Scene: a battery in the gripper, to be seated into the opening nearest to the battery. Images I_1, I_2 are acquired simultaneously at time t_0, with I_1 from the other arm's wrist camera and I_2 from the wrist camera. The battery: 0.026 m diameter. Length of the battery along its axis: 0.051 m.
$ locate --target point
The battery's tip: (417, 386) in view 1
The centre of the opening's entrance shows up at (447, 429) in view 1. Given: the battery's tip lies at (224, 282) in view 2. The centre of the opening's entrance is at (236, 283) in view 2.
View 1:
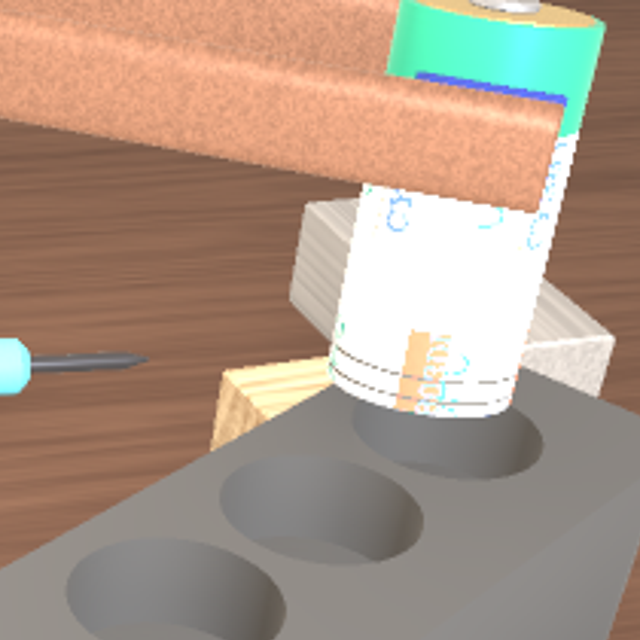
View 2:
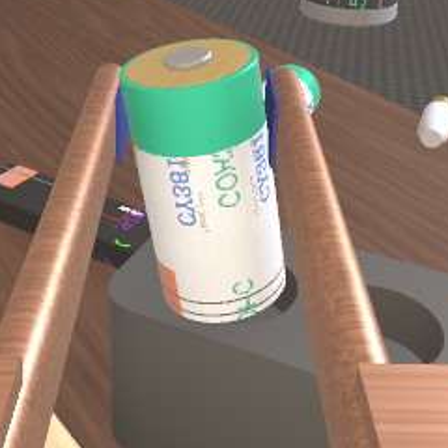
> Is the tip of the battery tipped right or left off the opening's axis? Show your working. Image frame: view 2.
Tip at (224, 282)
50 mm back along its center line: (187, 61)
If it were straight, that would be at (234, 58)
The difference has a component of 46.7 px left
At about 5.42 px/mm, that's 46.7 / 5.42 = 8.6 mm
Its rear end leans asin(8.6 / 50) = 10° that way, so its tip points right
Answer: Right
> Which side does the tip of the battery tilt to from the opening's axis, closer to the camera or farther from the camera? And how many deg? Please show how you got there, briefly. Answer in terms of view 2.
If it were straight, the battery would be seen about 54° from end-on
It's seen about 53° from end-on
Its rear end leans 54 - 53 = 1° closer to the camera, so its tip points farther from the camera
Answer: 1° farther
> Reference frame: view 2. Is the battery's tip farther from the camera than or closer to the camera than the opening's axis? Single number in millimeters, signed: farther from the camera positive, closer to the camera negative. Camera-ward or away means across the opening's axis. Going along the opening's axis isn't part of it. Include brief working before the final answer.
View 2: tip at (224, 282), opening at (236, 283)
View 1: tip at (417, 386), opening at (447, 429)
Let g be the gap along the axis, d the offset away from view 2's camera, and s the offset to the right in view 2
s ≈ -2.5 mm
In view 2 it looks 0.0 mm out along the axis: 0.81 g + 0.59 d + 0.01 s = 0.0
In view 1 it looks -5.4 mm across the axis (right is positive): 1.0 d - 0.07 s = -5.4
Solving: g = 4.1 mm, d = -5.6 mm
Answer: -5.6
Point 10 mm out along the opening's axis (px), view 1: (463, 365)
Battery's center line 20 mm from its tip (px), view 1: (449, 244)
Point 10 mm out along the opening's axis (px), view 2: (238, 244)
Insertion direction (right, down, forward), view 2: [-0.03, 0.92, 0.39]
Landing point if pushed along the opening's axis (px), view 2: (223, 298)
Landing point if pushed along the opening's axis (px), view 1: (411, 412)
